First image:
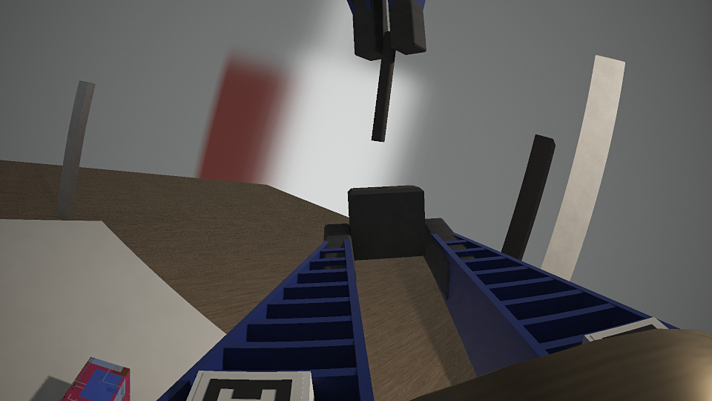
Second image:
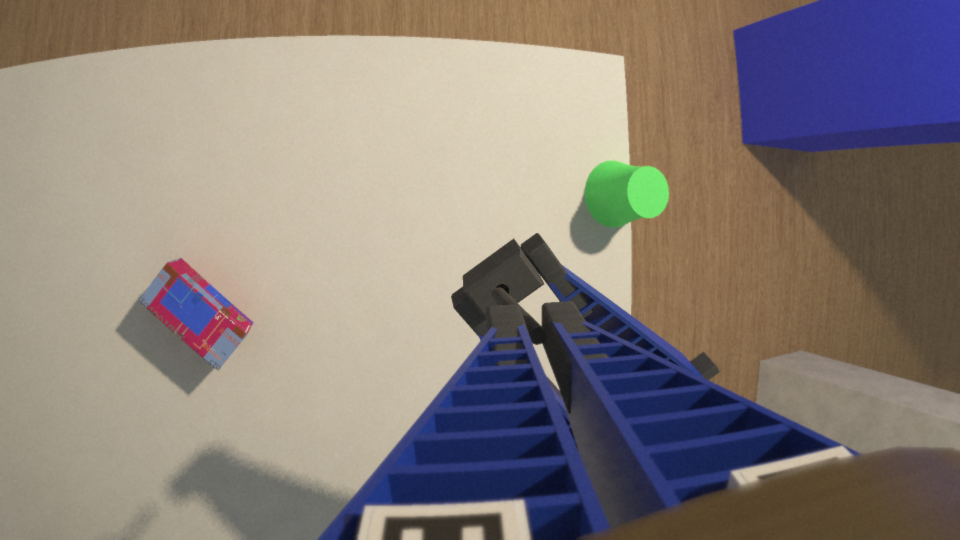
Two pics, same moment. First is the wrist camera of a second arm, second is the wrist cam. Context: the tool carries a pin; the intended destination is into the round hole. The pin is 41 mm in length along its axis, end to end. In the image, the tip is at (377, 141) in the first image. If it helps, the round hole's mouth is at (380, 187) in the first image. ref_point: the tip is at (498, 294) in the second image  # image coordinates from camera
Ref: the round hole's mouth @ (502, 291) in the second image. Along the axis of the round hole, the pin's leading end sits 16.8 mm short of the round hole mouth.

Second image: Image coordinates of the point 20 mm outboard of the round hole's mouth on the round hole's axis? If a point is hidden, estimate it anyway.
(507, 308)

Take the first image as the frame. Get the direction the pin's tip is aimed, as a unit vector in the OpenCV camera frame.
[-0.12, 0.98, 0.18]

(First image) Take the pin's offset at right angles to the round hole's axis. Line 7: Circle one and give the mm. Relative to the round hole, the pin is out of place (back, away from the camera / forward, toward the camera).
Back, away from the camera, 4.7 mm

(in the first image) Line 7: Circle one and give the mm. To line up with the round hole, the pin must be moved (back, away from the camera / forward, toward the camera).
Forward, toward the camera, 4.7 mm

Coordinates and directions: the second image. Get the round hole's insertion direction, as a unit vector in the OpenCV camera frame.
[-0.04, -0.25, 0.97]

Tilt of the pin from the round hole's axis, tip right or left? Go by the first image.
Left

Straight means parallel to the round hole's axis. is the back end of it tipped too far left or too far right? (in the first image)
right

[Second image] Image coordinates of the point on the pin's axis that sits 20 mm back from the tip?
(515, 312)

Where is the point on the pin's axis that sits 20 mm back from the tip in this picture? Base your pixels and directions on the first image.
(384, 87)

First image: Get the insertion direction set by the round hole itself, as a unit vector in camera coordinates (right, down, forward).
[0.05, 0.99, 0.10]

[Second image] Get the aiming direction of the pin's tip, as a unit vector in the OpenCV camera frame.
[-0.22, -0.22, 0.95]

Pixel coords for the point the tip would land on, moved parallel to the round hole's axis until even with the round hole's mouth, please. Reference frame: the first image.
(379, 187)

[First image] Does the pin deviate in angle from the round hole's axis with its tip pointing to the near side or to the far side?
Far side

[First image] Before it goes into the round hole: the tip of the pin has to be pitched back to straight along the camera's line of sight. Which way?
Toward the lens

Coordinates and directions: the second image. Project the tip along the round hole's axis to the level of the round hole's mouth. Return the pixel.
(495, 280)

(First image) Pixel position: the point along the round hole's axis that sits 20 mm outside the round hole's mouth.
(378, 131)
